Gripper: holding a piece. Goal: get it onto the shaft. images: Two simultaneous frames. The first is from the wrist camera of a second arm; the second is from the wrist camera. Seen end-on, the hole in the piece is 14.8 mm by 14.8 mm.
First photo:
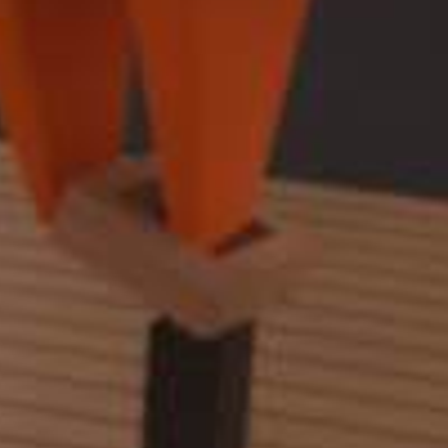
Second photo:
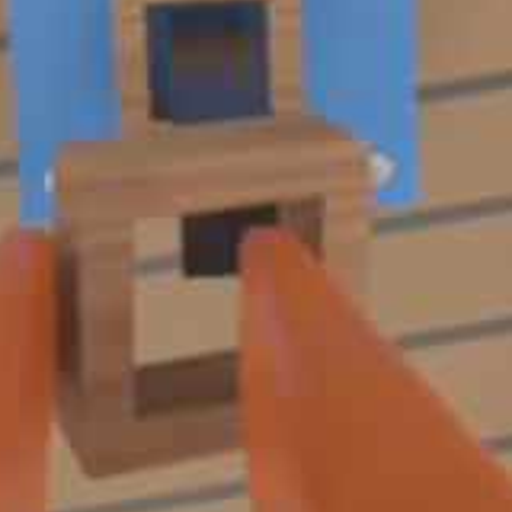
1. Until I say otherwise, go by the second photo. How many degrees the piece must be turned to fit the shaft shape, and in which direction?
3° counterclockwise
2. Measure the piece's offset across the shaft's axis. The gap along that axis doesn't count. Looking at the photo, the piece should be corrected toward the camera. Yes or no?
Yes
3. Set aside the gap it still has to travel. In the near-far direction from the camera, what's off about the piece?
It's too far from the camera.
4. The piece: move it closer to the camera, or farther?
Closer
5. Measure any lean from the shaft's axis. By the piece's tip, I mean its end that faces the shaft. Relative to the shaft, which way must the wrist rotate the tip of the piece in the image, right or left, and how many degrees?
Right, 20 degrees
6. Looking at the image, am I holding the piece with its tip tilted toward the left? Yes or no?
Yes
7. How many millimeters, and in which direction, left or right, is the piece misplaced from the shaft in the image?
4.0 mm, left
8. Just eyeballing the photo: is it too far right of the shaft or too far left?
It's too far left.
